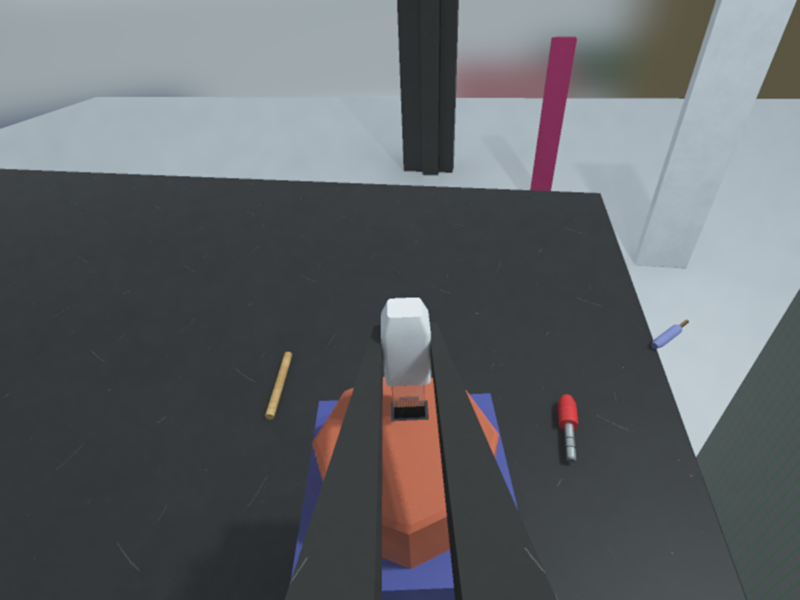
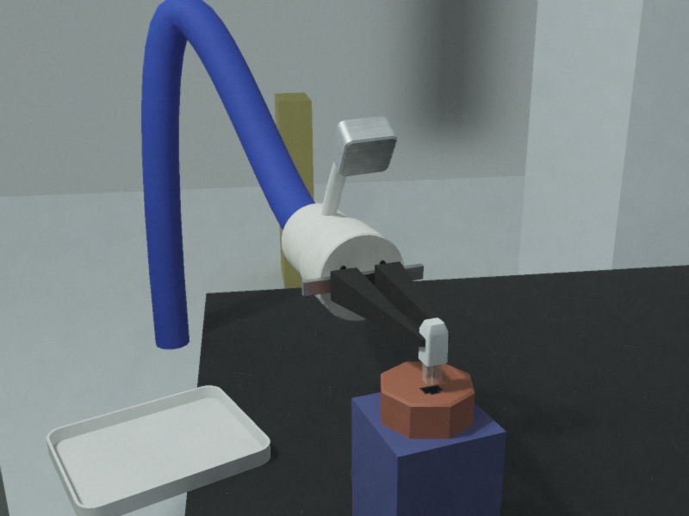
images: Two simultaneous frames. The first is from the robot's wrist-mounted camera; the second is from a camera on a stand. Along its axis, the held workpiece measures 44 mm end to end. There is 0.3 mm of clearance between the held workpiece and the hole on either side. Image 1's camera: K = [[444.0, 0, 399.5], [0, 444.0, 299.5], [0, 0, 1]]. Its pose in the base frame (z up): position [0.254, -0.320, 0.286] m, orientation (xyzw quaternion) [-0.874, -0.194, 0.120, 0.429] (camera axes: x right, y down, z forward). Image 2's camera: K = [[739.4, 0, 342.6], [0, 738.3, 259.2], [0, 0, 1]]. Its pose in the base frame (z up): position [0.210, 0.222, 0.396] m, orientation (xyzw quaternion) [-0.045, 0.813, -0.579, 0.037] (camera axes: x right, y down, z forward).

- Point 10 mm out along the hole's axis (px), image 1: (408, 392)
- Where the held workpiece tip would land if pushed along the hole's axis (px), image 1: (409, 410)
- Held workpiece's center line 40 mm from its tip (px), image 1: (404, 316)
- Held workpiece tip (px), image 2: (432, 381)
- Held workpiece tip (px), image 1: (408, 399)
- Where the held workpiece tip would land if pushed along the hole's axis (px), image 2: (431, 389)
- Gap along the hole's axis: 0.0062 m
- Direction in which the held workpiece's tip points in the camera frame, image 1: [0.04, 0.80, 0.60]
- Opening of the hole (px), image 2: (431, 389)
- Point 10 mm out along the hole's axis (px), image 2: (432, 376)
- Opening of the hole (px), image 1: (409, 410)
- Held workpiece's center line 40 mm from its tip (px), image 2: (433, 326)
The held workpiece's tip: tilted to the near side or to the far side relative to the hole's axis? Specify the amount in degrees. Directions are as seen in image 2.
0°
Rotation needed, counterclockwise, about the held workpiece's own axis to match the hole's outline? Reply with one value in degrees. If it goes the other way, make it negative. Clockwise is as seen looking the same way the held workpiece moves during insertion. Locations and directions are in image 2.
0
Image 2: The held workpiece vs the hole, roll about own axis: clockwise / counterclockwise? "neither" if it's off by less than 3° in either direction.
neither
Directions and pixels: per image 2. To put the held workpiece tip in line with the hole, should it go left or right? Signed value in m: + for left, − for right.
+0.0002
